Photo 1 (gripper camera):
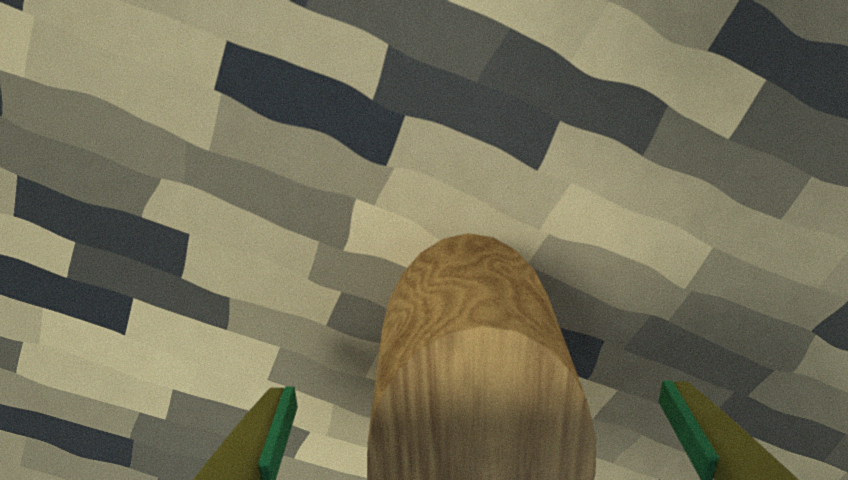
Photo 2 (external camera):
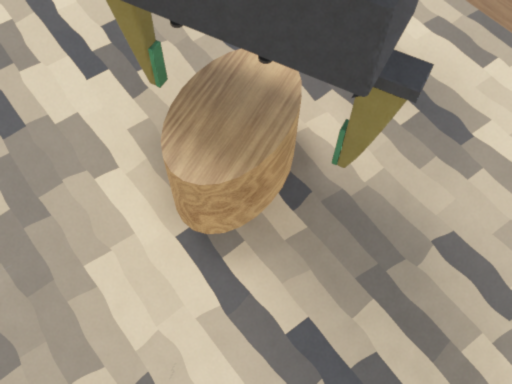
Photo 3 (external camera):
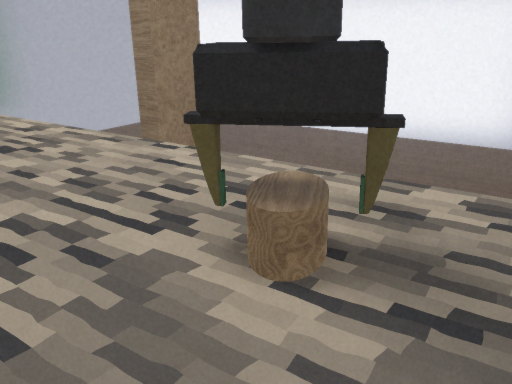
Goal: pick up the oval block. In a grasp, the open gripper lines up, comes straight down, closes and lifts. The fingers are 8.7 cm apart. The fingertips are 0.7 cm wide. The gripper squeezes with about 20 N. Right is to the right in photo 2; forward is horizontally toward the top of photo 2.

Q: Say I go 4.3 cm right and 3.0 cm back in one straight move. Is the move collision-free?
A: No
